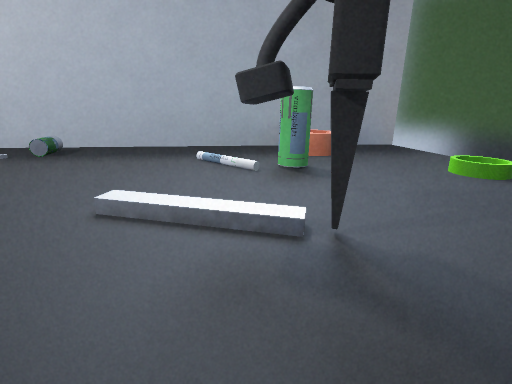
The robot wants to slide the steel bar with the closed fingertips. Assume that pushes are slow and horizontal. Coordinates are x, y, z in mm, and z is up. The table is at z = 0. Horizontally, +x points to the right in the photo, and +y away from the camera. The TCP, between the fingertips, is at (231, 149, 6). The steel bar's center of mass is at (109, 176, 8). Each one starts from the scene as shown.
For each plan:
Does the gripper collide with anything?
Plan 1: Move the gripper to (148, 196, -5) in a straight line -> Yes.
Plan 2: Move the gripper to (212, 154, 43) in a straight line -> No.
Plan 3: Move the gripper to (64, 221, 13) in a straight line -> Yes.
